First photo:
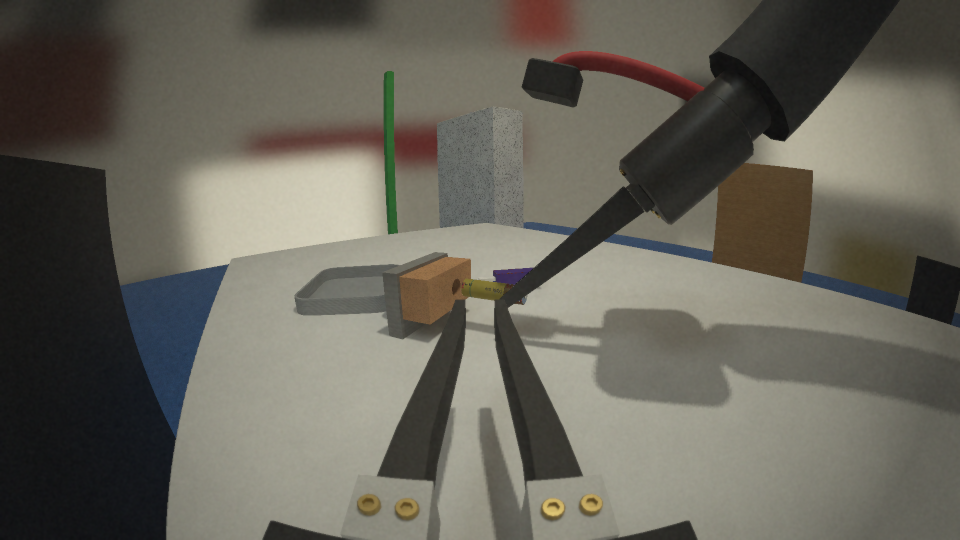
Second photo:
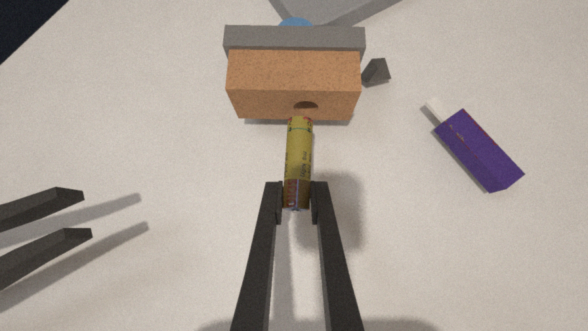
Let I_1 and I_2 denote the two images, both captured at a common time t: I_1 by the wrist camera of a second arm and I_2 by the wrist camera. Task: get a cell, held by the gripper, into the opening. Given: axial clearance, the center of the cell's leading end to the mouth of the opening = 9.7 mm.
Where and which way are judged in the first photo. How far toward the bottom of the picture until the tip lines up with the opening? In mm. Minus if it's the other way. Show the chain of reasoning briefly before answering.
Tip at [465, 287], opening at [456, 287]
Gap along the axis ≈ 9.7 mm
Pushed straight in, it lands at [454, 286]
Its miss has a component of 1.4 px toward the top of the picture
Scale that way ≈ 1.23 px/mm
Offset = 1.4 / 1.23 = 1.1 mm
Answer: +1.1

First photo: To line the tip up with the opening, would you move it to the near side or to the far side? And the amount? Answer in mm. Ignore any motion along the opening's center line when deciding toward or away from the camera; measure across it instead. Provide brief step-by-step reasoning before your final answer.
The first photo: tip at [465, 287], opening at [456, 287]
The second photo: tip at [300, 120], opening at [305, 107]
Let g be the gap along the axis, d the offset away from the first photo's camera, and s the offset downward in the first photo
s ≈ -1.1 mm
In the first photo it looks 7.0 mm out along the axis: 0.89 g + 0.45 d = 7.0
In the second photo it looks -2.9 mm across the axis (right is positive): 0.93 d - 0.36 s = -2.9
Solving: g = 9.7 mm, d = -3.5 mm
Answer: 3.5 mm to the far side
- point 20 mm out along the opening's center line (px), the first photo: [478, 290]
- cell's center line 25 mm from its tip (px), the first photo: [494, 291]
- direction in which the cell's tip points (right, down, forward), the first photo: [-0.90, -0.10, 0.43]
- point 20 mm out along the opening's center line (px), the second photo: [305, 139]
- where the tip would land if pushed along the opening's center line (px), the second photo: [300, 105]

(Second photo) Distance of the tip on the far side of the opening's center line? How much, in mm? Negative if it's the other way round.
-2.3

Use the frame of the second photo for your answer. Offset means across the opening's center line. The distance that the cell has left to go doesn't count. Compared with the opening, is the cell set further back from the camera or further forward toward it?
Further forward
